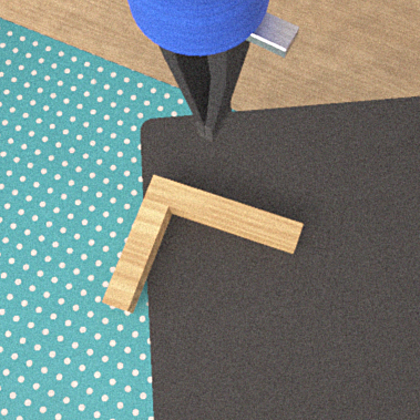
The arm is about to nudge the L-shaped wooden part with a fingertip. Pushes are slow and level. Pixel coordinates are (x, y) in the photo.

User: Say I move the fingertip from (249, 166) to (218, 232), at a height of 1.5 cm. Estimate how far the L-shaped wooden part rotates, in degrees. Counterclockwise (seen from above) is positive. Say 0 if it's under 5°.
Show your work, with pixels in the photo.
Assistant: In the photo, it goes mostly down.
The center of mass is at (189, 231).
The push's line passes right of the center of mass.
Pushing down, right of the center of mass, turns it clockwise.
Answer: -19
